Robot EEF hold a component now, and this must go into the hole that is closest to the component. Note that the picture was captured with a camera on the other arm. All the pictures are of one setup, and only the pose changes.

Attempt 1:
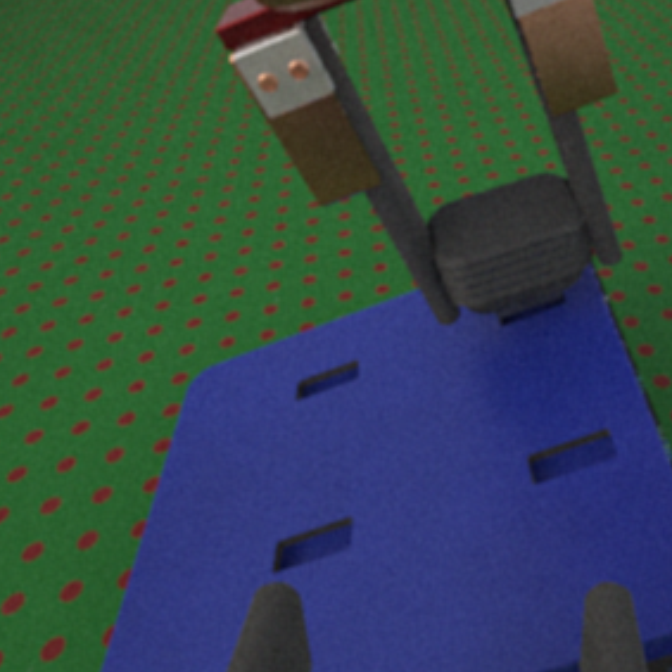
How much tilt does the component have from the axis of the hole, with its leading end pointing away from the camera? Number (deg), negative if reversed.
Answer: 3
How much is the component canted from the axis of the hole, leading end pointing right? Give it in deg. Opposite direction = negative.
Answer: -6
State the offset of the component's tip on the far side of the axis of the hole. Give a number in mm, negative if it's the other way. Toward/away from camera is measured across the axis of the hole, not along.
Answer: -2.3
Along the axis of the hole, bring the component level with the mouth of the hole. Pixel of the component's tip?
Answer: [532, 310]

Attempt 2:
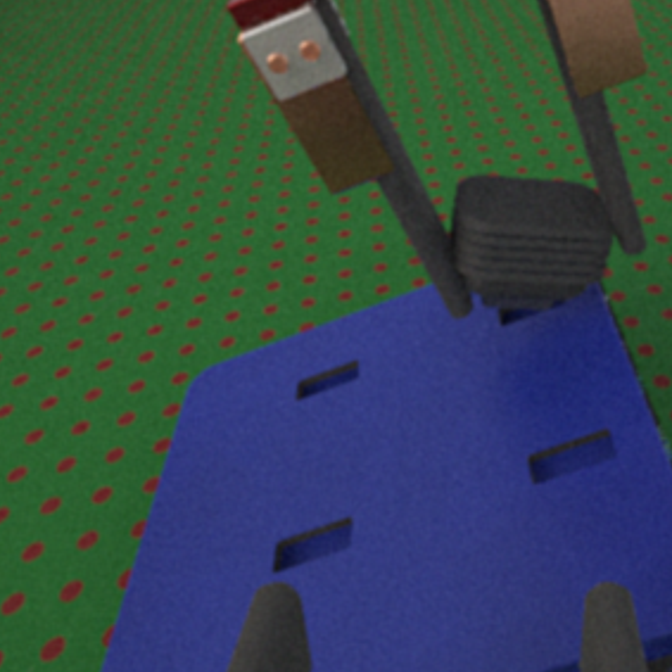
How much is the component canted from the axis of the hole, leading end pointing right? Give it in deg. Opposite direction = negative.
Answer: -29
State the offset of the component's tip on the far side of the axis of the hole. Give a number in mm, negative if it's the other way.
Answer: -6.8
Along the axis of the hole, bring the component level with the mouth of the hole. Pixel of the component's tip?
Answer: [525, 323]

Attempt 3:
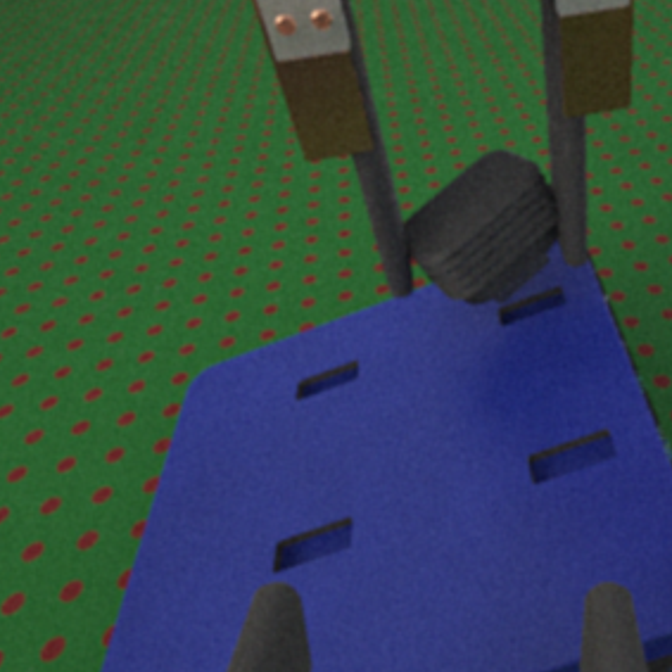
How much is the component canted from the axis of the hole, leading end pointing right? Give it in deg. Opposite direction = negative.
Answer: 9
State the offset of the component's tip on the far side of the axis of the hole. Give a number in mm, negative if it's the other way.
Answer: 3.4
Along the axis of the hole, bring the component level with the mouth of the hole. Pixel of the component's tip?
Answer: [529, 299]

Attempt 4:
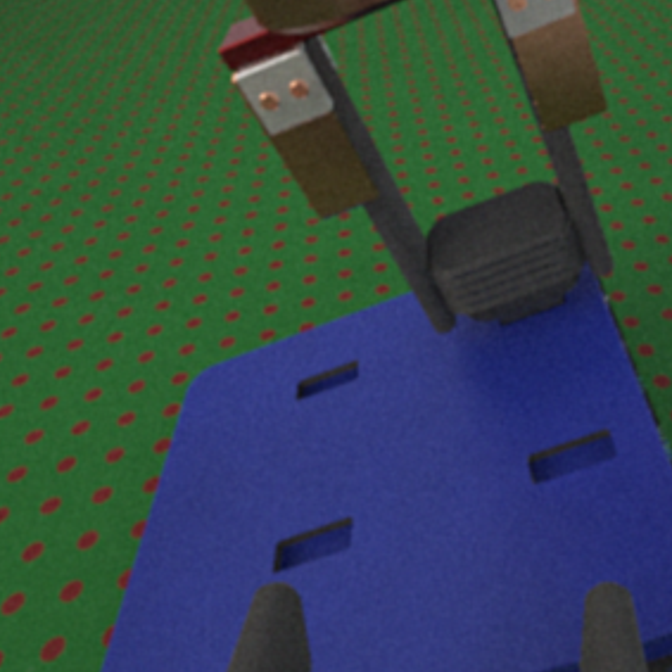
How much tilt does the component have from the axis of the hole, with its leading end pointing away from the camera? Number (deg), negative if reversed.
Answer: 0
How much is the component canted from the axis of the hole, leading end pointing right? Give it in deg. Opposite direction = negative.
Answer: 0
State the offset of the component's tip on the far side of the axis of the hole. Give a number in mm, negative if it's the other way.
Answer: 0.0
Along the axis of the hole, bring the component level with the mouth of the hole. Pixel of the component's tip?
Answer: [530, 305]

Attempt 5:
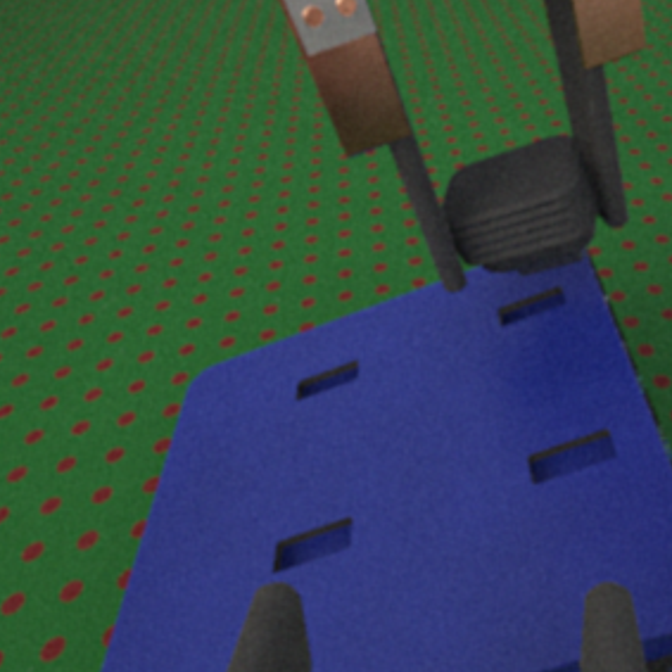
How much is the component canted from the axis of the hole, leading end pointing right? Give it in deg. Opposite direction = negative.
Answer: 6
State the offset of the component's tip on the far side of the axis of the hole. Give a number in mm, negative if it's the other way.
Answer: 4.0
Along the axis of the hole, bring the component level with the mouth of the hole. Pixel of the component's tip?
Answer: [561, 284]

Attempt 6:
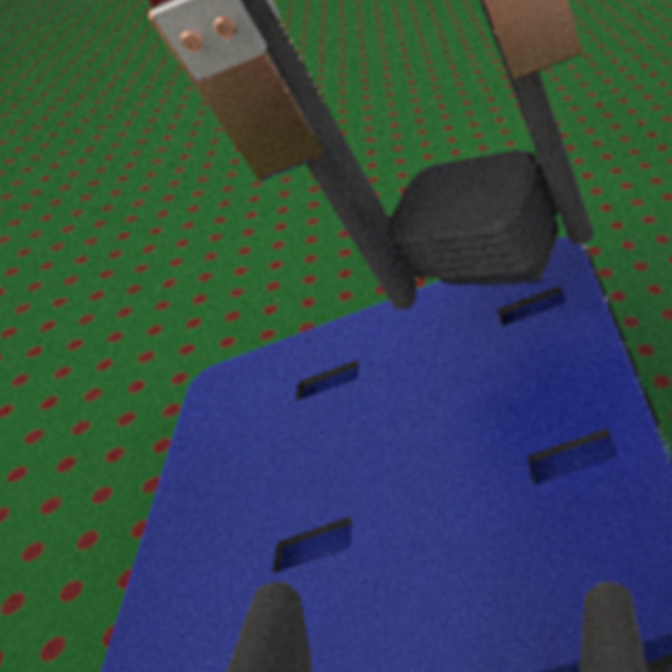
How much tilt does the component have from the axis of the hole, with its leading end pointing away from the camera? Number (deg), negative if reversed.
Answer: 2
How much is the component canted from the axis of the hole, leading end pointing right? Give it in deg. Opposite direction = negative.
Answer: 9
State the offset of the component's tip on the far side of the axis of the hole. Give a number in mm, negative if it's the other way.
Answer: -7.2
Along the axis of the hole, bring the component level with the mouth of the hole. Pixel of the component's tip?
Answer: [534, 319]

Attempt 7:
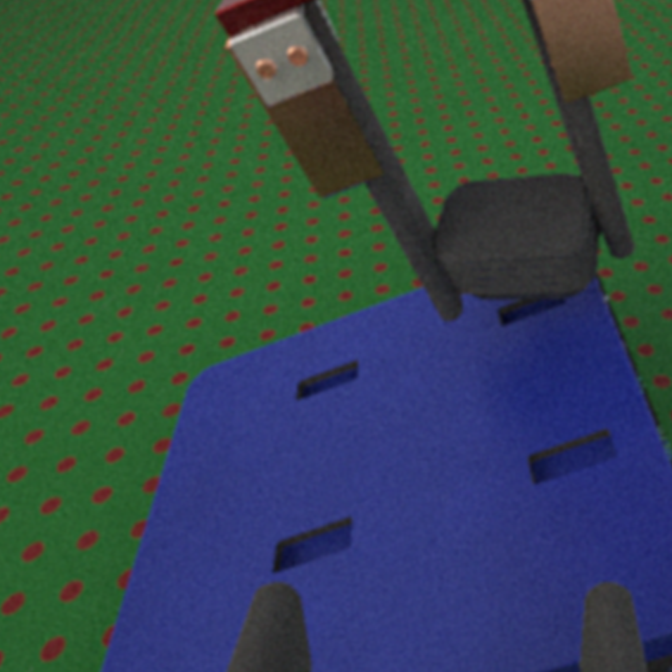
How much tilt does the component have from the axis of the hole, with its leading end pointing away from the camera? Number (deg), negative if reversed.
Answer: 10
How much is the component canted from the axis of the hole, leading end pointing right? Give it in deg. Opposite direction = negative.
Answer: -2
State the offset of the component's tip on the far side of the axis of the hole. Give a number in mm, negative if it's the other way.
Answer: -4.5
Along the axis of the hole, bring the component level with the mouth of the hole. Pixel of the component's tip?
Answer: [546, 308]

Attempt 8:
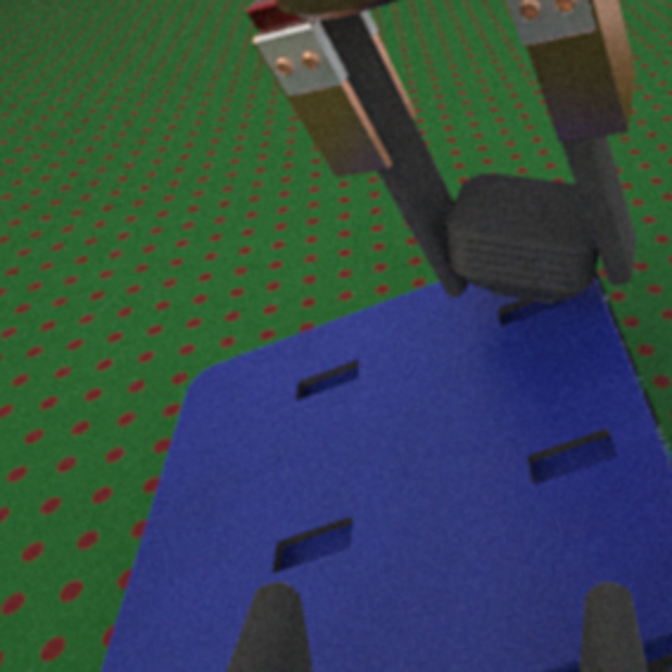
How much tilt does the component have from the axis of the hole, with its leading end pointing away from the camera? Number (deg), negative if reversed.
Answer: 9
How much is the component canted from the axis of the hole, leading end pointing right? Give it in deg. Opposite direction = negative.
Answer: -17
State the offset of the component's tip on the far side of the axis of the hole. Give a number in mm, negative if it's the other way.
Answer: 3.6
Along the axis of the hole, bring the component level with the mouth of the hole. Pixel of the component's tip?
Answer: [529, 299]
